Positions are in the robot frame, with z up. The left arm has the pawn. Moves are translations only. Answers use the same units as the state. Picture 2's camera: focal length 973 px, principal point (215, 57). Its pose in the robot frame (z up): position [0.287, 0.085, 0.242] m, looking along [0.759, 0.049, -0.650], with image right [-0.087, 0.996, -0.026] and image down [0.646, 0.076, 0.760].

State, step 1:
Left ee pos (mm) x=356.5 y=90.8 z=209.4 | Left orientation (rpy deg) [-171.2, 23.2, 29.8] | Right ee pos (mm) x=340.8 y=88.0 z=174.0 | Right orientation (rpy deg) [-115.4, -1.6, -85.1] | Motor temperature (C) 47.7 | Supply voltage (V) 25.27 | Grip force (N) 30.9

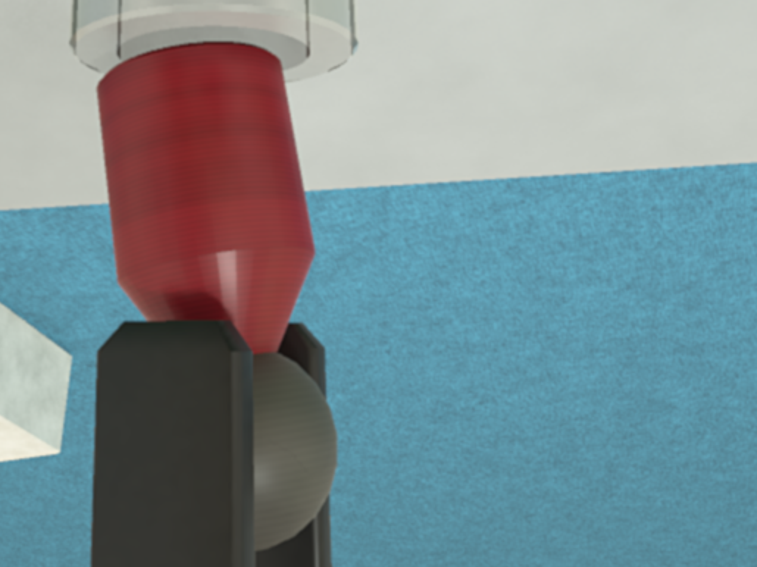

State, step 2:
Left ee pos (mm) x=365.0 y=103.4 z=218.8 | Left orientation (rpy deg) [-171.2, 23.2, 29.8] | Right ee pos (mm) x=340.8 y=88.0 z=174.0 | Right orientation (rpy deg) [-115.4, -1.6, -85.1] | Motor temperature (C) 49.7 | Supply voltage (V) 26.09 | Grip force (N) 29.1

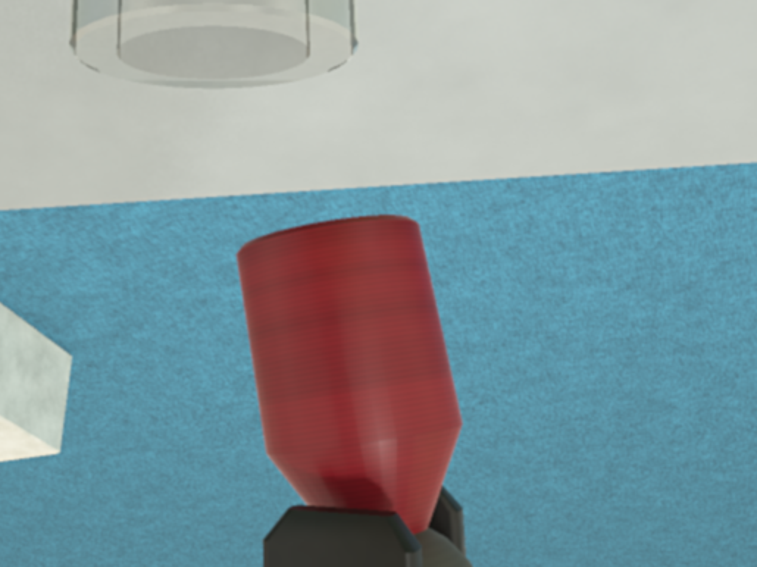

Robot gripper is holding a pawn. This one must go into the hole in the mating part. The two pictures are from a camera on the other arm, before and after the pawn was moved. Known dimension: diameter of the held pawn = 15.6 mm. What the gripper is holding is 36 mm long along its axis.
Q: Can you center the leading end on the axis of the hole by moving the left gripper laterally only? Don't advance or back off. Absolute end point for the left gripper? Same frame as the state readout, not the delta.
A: x=360.5 y=93.6 z=221.5
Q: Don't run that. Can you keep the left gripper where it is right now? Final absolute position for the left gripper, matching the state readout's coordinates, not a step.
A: x=365.0 y=103.4 z=218.8
